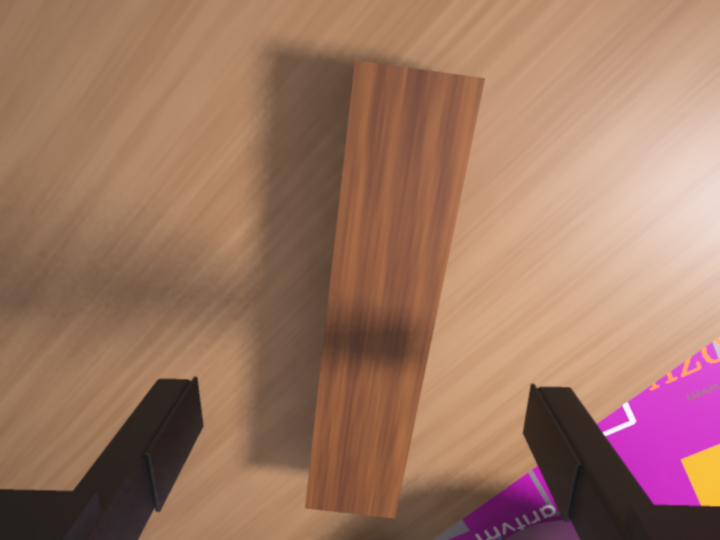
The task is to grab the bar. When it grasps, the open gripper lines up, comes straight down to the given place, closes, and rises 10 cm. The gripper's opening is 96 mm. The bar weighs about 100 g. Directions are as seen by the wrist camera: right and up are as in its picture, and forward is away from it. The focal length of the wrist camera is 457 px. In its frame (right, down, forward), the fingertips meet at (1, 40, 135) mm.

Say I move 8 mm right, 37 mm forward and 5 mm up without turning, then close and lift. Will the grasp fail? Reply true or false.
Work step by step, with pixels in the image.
Open fingertips: (257, 359) and (511, 364)
Their height above the table: 21 mm
Way in: clear.
The fingers overlap it by 5 mm from their tips.
Width at the pads: 39 mm
Once gripped, the pads press on it about 5° from head-on.
Weight: about 100 g
Center of mass: (378, 315), 16 mm horizontally from the middle of where it's gripped
The pads can hold that.
Answer: false

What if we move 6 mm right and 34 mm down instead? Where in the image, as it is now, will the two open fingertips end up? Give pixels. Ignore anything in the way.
(220, 516) and (545, 524)

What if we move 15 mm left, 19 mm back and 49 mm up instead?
(117, 230) and (496, 236)

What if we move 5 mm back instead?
(194, 406) and (532, 414)

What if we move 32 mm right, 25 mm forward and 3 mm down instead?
(315, 390) and (590, 396)

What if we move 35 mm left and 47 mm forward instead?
(155, 367) and (396, 372)

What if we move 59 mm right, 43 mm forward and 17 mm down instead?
(389, 414) and (636, 419)

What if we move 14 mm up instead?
(201, 353) and (526, 360)
